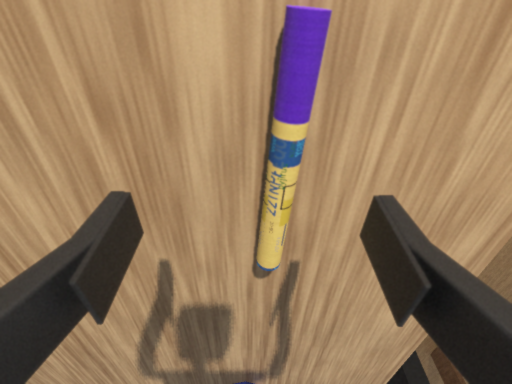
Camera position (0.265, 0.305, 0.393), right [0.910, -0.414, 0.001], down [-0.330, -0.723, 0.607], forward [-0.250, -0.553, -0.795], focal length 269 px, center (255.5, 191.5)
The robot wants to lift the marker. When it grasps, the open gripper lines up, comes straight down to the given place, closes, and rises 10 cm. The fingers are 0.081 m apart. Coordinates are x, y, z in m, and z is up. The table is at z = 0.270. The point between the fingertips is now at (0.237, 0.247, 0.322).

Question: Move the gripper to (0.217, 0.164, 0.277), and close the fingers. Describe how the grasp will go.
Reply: It's held firmly, and lifts cleanly.

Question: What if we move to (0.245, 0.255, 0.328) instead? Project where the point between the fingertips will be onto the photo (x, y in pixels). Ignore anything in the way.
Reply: (264, 204)

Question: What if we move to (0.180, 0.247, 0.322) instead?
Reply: (126, 257)

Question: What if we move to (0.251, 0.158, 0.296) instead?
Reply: (335, 278)
